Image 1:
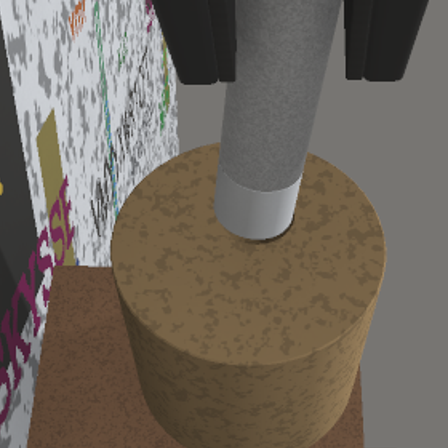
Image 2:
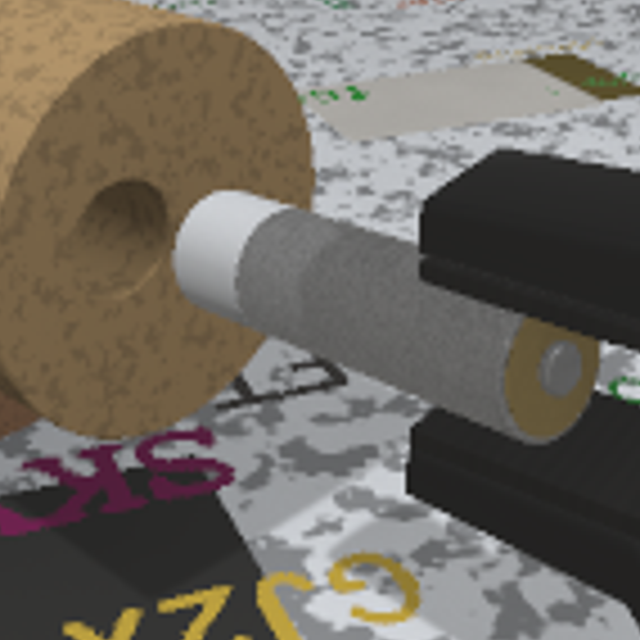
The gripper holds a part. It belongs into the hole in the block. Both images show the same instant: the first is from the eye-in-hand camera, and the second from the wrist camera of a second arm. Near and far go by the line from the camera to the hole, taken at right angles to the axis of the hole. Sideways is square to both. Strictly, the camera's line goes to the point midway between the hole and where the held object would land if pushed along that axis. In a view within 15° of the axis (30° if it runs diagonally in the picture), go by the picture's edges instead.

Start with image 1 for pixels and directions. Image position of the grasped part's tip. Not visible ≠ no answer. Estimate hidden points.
(253, 210)
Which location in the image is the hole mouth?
(256, 213)
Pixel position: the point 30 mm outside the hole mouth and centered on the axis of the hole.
(259, 94)
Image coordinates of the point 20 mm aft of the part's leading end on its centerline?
(267, 122)
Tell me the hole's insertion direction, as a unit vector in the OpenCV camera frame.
[-0.03, 0.45, 0.89]
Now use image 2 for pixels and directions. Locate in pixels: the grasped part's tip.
(221, 249)
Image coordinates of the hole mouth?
(122, 239)
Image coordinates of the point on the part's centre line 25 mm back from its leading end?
(365, 300)
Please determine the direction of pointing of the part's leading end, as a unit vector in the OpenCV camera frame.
[-0.61, -0.07, 0.79]
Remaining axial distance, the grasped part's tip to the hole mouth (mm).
10 mm
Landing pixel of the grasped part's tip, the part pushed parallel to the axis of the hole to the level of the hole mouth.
(168, 227)
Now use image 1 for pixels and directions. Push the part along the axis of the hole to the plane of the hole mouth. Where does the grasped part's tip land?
(252, 243)
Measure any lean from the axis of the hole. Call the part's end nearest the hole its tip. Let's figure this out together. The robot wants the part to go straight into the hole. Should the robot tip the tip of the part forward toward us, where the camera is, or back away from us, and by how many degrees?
Back away from us, 5 degrees.
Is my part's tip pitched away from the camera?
No.
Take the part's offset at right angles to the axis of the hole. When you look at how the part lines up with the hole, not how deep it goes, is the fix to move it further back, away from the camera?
Yes
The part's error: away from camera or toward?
Toward the camera.
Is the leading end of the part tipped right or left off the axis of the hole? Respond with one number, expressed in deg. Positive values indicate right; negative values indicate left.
-6
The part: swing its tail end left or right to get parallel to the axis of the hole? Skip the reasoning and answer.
Left
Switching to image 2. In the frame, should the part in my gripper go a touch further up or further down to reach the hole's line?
down
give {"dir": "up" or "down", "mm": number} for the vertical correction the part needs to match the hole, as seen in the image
{"dir": "down", "mm": 4}
